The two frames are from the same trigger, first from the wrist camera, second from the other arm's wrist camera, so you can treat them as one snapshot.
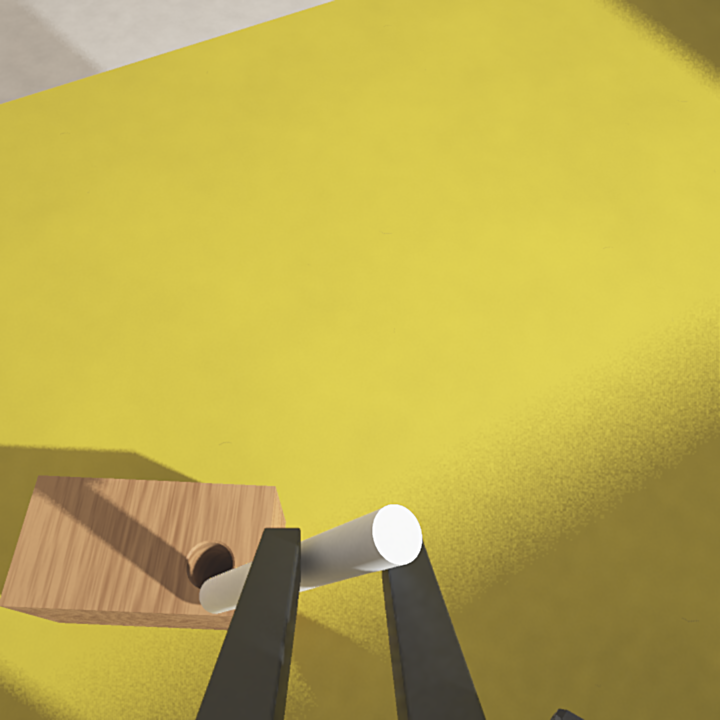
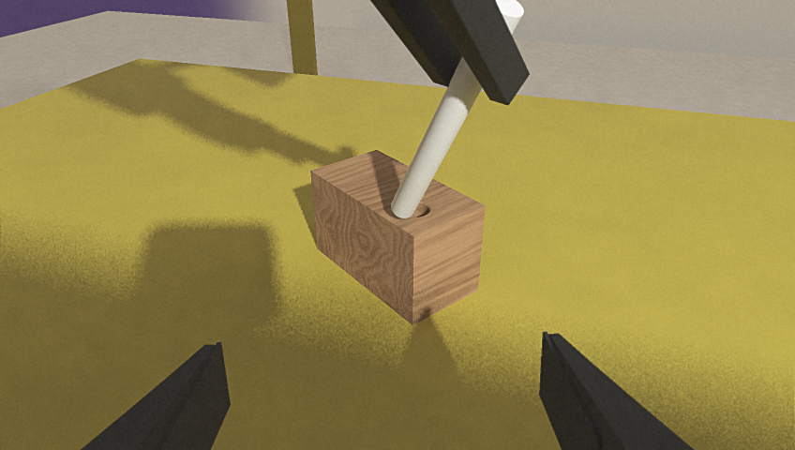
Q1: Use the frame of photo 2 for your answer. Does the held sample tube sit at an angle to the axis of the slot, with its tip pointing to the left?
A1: yes
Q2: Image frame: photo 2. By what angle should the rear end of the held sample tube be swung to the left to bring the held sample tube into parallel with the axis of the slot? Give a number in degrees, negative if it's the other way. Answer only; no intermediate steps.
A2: +18
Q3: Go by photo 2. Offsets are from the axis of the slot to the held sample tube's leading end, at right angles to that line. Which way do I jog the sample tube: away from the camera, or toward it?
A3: away
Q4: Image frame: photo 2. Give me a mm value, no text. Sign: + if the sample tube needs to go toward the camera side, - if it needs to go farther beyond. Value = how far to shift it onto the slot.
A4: -7.8
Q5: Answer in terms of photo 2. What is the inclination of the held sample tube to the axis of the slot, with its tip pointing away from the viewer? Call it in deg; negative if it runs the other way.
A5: +23
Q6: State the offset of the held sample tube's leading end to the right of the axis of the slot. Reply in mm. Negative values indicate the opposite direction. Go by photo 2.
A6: -4.0
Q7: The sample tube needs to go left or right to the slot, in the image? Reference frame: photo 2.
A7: Right
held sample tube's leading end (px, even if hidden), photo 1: [214, 595]
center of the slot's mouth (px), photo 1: [209, 565]
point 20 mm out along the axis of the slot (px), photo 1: [193, 549]
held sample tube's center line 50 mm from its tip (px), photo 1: [298, 567]
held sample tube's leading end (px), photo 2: [401, 209]
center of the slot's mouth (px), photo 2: [412, 208]
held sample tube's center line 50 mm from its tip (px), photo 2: [454, 108]
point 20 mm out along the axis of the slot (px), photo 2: [413, 159]
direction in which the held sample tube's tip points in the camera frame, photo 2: [-0.30, 0.56, 0.77]
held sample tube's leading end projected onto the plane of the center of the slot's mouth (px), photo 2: [401, 219]
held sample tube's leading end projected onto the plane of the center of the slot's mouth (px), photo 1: [217, 597]
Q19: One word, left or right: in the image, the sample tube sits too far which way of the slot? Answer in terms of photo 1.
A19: right
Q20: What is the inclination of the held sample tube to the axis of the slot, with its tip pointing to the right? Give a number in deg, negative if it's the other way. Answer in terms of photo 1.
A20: -29
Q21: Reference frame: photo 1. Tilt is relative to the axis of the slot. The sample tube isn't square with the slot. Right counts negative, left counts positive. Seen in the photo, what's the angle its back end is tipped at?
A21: -29°
